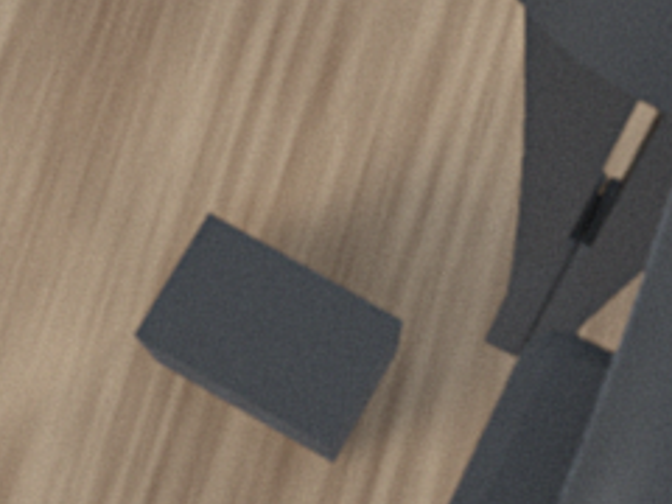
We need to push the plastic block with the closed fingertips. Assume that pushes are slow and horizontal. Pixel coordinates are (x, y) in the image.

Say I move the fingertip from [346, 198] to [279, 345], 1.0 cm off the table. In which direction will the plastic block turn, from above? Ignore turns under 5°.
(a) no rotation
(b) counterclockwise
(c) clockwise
a
